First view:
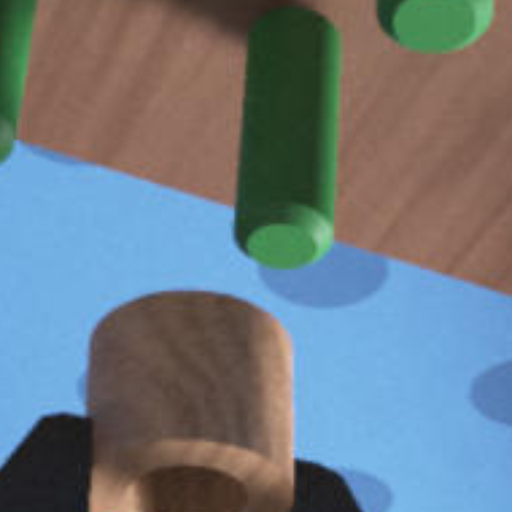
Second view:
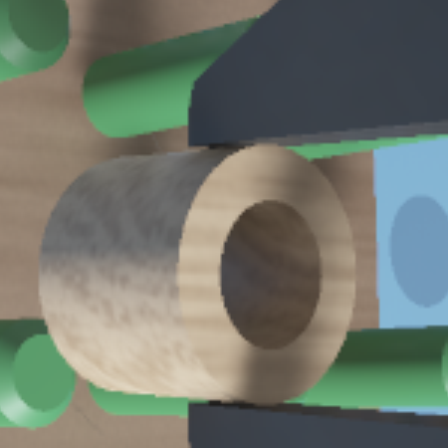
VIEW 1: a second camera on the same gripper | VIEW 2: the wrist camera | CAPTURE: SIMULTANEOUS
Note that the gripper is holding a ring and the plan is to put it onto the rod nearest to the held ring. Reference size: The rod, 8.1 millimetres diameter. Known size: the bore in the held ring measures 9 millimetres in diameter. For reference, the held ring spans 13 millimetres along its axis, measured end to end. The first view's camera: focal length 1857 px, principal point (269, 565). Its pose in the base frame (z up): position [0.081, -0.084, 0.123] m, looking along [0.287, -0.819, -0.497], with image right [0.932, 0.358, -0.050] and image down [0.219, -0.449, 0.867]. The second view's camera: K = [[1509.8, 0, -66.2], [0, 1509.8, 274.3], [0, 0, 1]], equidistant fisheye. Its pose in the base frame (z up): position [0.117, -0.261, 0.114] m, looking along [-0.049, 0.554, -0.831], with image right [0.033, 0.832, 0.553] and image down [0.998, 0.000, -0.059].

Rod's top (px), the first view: (282, 247)
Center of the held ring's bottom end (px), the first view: (190, 348)
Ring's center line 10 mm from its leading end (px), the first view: (188, 459)
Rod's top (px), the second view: (43, 372)
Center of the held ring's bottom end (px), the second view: (128, 274)
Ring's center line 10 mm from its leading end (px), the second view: (234, 274)
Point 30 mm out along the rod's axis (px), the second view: (359, 367)
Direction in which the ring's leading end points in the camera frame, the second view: [-0.56, 0.00, 0.83]
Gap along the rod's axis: 11.2 mm
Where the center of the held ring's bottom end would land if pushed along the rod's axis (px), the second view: (26, 283)
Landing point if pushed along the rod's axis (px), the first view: (200, 235)
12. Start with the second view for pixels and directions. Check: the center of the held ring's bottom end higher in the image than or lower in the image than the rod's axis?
Higher
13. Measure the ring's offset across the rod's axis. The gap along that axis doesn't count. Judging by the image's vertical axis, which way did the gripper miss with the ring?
Up
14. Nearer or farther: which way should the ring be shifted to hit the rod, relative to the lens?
Farther
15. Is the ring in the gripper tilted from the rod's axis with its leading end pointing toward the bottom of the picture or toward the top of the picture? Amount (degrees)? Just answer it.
Up, 3°
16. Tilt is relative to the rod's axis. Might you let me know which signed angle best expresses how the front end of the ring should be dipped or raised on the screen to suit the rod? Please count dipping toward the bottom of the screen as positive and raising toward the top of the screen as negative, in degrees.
+3°
